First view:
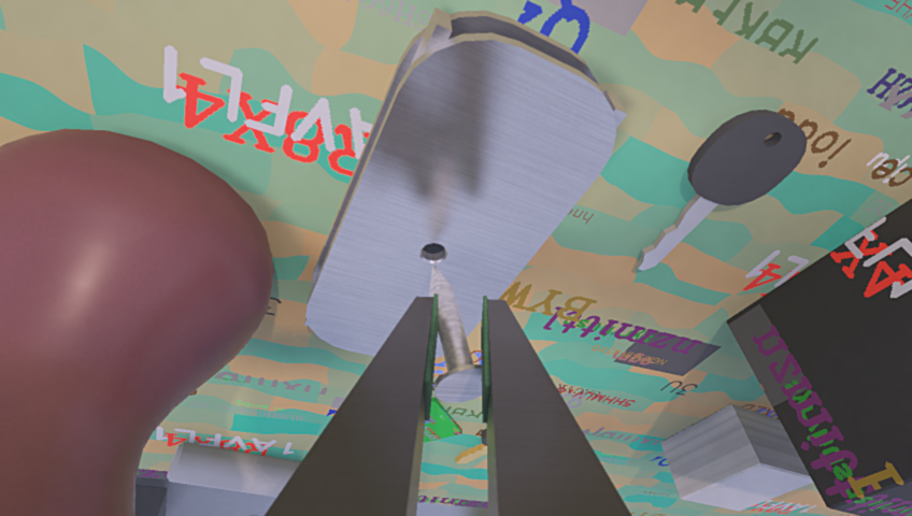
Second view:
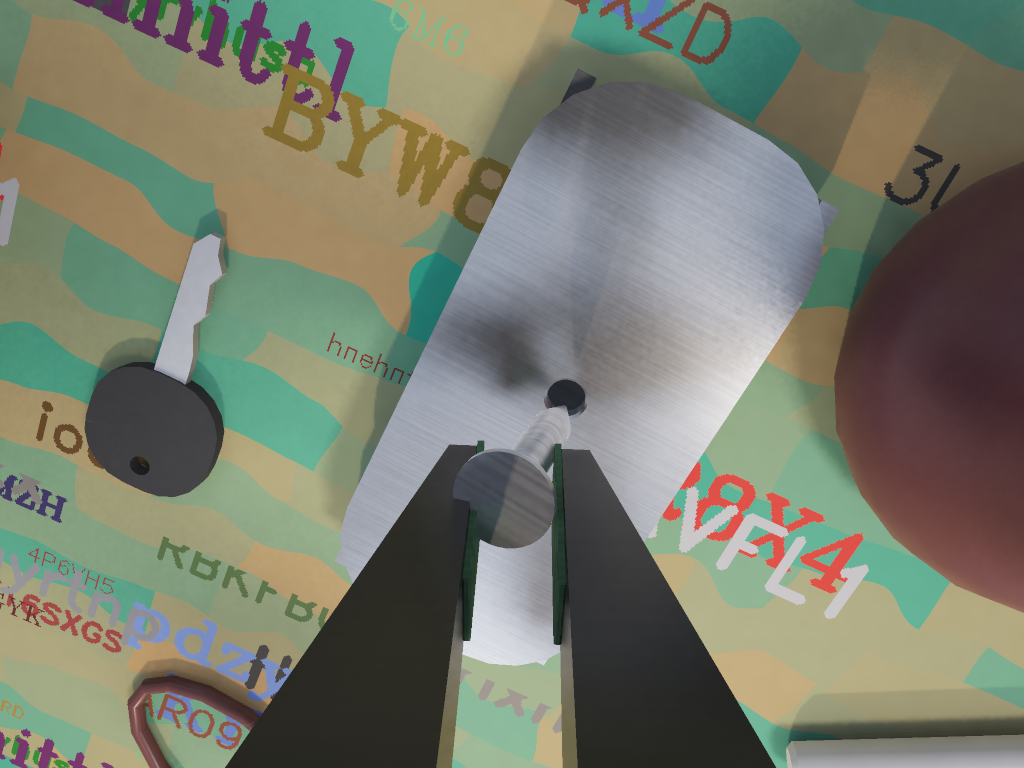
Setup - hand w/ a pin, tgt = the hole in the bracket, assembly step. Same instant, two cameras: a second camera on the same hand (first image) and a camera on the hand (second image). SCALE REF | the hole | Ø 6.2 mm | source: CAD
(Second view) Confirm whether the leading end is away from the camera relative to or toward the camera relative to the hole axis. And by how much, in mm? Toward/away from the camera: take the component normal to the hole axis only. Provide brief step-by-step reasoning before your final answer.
The second view: leading end at (564, 407), hole at (565, 398)
The first view: leading end at (434, 266), hole at (433, 253)
Let g be the gap along the axis, d the offset away from the second view's camera, and s the offset to the right in the second view
s ≈ 0.0 mm
In the second view it looks 1.4 mm out along the axis: 0.35 g + 0.94 d = 1.4
In the first view it looks 3.1 mm out along the axis: 0.7 g - 0.71 d - 0.07 s = 3.1
Solving: g = 4.3 mm, d = -0.1 mm
So: 0.1 mm toward
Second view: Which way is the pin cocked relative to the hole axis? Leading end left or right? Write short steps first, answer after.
Leading end at (564, 407)
30 mm back along its center line: (510, 489)
If it were straight, that would be at (550, 496)
The difference has a component of 40.9 px left
At about 8.39 px/mm, that's 40.9 / 8.39 = 4.9 mm
Its tail end leans asin(4.9 / 30) = 9° that way, so its leading end points right
So: Right
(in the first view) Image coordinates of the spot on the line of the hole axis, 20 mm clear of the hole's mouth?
(435, 317)
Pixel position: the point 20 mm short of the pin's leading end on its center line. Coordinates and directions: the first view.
(451, 332)
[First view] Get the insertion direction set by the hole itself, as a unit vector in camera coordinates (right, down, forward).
[-0.06, -0.71, 0.70]
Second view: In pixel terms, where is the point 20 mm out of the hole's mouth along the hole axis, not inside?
(558, 449)
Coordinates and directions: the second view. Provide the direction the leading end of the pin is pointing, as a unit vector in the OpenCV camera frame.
[0.27, -0.30, 0.91]
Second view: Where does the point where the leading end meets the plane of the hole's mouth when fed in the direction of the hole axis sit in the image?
(565, 398)
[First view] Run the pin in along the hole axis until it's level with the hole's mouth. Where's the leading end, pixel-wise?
(433, 253)
